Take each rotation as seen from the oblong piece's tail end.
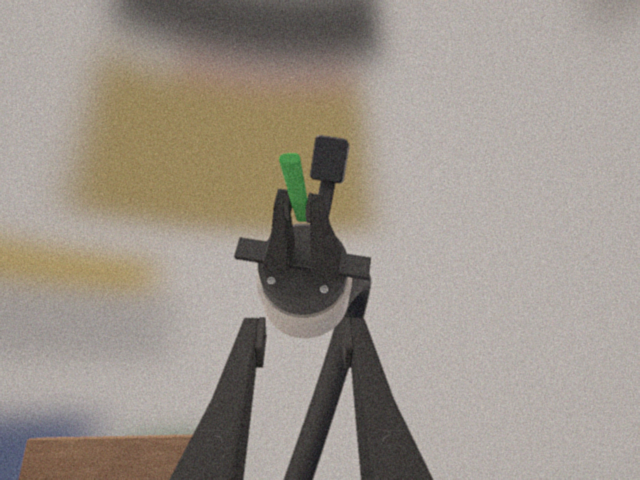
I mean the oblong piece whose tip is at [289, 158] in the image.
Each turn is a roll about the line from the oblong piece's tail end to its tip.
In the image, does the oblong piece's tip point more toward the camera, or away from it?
toward
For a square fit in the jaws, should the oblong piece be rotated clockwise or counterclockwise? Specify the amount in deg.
counterclockwise, 11 degrees
